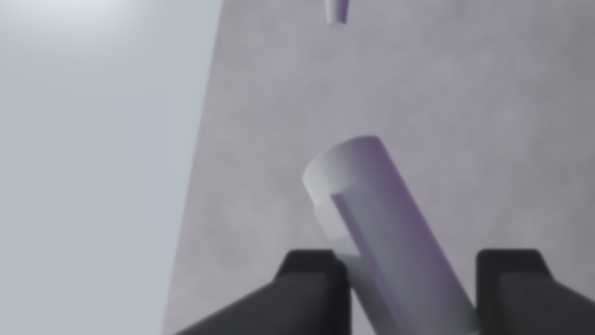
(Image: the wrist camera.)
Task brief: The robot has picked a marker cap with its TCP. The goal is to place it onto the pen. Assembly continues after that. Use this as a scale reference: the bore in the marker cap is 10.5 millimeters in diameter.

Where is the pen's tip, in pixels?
(337, 25)

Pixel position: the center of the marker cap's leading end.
(342, 159)

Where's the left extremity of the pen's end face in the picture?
(328, 25)

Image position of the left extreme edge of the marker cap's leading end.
(301, 177)

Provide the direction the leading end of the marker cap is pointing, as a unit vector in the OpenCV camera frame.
[-0.46, -0.81, 0.35]

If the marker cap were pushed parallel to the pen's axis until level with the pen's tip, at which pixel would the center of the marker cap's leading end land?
(344, 21)

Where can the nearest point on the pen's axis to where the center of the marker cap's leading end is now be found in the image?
(334, 162)

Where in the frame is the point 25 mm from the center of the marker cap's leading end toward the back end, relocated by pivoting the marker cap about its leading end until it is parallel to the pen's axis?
(339, 323)

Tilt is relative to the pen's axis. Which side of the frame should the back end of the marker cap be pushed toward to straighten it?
Left

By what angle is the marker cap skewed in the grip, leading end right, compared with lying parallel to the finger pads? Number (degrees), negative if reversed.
-28

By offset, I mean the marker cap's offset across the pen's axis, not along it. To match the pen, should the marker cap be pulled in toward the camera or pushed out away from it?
Pushed out

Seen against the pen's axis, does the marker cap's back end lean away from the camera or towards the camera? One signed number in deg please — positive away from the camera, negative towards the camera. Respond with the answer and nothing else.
-12

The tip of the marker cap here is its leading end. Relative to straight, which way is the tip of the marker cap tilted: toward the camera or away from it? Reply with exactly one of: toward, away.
away

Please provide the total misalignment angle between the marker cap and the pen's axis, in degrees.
29°
